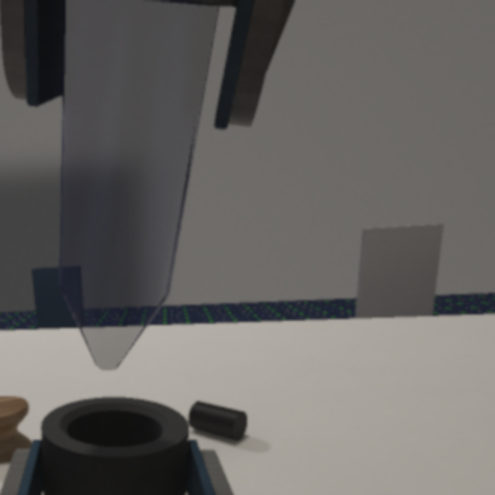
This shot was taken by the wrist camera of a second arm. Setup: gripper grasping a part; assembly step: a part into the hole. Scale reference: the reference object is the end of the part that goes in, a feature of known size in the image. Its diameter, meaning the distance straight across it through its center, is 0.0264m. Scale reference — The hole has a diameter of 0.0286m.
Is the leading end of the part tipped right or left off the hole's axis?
left

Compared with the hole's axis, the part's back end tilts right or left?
right

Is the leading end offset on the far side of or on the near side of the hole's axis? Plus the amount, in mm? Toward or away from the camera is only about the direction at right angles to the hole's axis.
near side, 7 mm

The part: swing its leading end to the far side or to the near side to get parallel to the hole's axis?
near side

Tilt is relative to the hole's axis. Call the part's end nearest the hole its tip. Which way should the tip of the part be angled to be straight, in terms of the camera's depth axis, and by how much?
Toward the camera, 21°
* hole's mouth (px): (114, 422)
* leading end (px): (107, 363)
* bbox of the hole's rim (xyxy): [66, 404, 163, 443]
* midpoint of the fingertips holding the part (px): (131, 110)
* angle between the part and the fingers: 0°
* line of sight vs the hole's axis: 67°
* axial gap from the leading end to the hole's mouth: 20 mm
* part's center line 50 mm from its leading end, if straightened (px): (107, 163)
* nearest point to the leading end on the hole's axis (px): (115, 356)
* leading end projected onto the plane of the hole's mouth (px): (107, 432)
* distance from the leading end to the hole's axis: 8 mm
